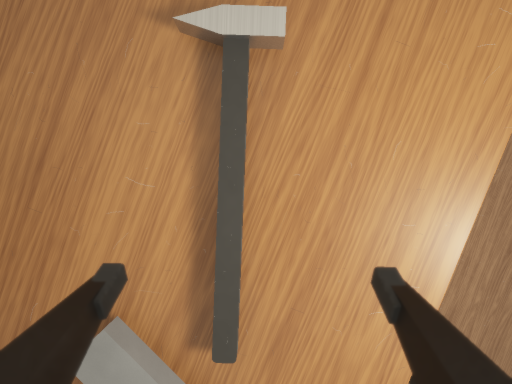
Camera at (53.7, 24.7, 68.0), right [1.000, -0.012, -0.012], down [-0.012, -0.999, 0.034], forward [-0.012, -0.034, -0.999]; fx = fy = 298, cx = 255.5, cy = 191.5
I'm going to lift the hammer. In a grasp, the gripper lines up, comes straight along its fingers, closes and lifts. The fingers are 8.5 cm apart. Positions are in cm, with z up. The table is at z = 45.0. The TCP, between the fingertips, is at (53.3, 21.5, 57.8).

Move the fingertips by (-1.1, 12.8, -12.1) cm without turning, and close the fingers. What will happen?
It's held firmly, and lifts cleanly.
